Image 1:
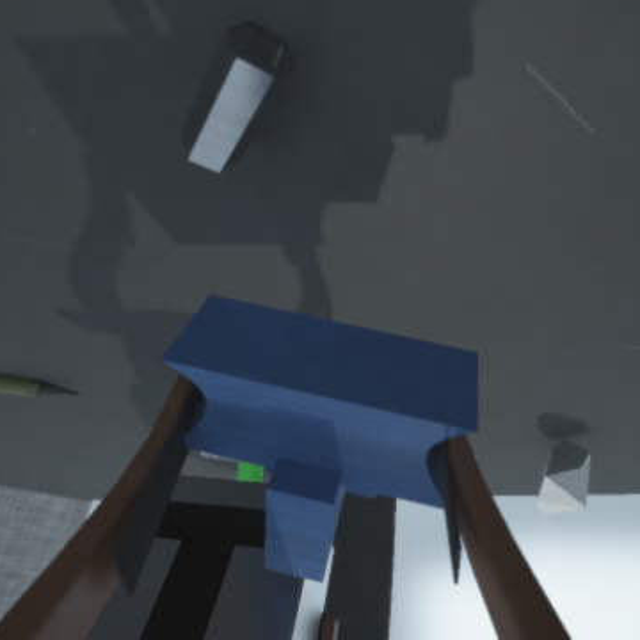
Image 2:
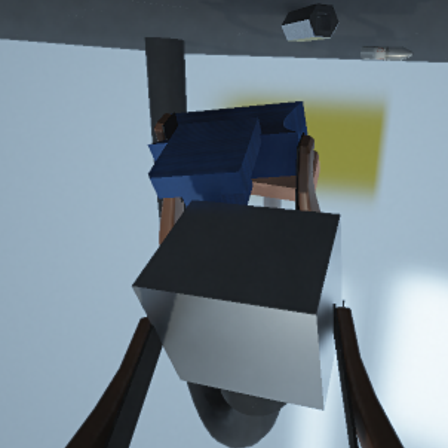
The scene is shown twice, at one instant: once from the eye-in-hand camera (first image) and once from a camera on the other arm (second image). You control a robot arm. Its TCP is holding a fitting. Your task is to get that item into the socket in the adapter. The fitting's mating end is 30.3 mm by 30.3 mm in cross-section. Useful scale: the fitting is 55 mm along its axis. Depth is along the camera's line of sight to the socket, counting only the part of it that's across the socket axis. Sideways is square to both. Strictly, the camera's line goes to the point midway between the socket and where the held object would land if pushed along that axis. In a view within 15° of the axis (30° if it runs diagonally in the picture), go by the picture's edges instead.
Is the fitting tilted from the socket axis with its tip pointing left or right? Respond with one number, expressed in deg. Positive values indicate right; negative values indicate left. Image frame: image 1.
-7.6
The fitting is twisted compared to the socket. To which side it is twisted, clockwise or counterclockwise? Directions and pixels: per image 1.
Clockwise
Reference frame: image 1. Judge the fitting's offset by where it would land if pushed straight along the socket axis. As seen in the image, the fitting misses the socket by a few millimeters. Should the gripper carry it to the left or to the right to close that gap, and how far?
To the left, 28 mm
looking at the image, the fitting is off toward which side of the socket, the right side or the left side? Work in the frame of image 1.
the right side
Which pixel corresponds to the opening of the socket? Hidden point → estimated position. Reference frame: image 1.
(196, 572)
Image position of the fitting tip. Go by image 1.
(313, 510)
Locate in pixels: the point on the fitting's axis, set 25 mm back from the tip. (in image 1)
(319, 449)
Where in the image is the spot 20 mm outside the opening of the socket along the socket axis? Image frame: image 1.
(176, 527)
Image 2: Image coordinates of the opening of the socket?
(280, 259)
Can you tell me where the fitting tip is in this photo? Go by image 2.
(206, 210)
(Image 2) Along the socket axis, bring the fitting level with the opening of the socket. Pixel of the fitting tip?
(201, 219)
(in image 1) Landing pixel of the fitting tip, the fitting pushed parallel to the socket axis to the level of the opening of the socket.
(314, 519)
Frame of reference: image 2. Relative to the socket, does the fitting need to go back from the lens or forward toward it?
Back from the lens, 1 mm.
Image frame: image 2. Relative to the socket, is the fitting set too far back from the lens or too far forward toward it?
Too far forward toward the lens, 1 mm.
